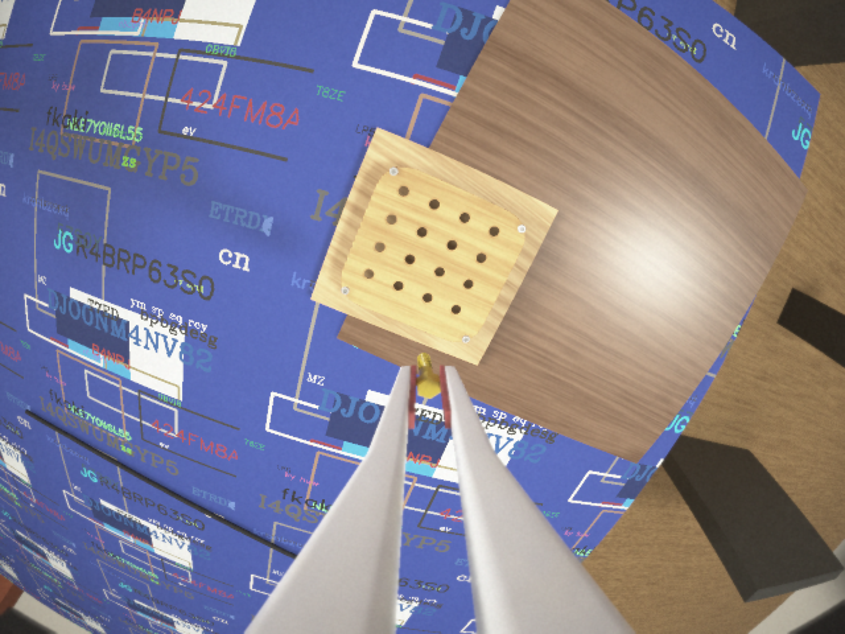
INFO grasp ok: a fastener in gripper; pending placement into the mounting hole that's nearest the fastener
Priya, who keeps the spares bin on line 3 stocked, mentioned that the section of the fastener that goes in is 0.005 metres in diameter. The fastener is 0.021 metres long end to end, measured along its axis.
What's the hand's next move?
Swing the fastener's rear end 4.7° to the left, pivoting on its tip. Move the fastener 2.3 mm to the right and 2.8 mm further from the camera. Then guide it straight in.
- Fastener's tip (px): (423, 358)
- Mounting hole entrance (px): (427, 298)
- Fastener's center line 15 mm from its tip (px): (427, 379)
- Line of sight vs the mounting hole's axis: 19.2°
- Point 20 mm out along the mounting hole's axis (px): (428, 311)
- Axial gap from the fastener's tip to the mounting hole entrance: 76.4 mm
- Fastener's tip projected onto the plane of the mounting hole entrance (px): (423, 293)
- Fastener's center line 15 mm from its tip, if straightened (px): (423, 378)
